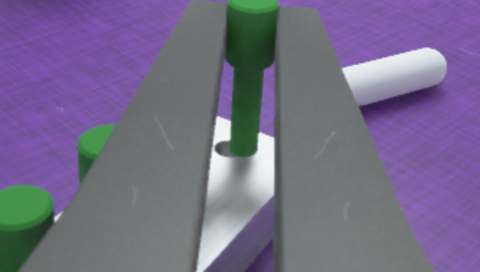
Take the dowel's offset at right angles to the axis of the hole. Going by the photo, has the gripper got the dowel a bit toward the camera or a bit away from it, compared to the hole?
A bit toward the camera, 2 mm.
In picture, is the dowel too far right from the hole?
Yes
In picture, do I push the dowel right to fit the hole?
No
